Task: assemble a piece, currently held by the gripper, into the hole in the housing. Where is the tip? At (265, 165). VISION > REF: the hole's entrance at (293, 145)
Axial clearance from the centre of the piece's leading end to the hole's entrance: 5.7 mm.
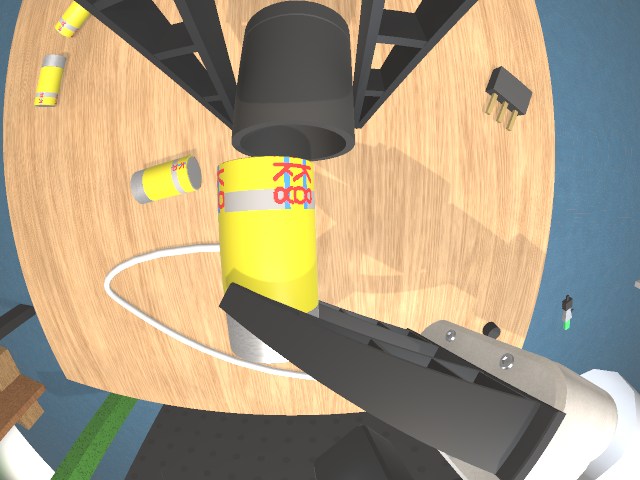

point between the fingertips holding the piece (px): (237, 286)
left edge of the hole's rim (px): (240, 144)
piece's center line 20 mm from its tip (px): (267, 239)
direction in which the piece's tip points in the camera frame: [-0.04, -1.00, -0.09]
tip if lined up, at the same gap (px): (292, 165)
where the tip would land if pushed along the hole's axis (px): (265, 145)

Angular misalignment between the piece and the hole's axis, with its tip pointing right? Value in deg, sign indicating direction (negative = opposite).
-3

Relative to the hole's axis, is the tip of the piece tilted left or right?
left

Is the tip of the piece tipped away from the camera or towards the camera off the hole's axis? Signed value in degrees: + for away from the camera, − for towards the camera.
-5
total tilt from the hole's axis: 6°
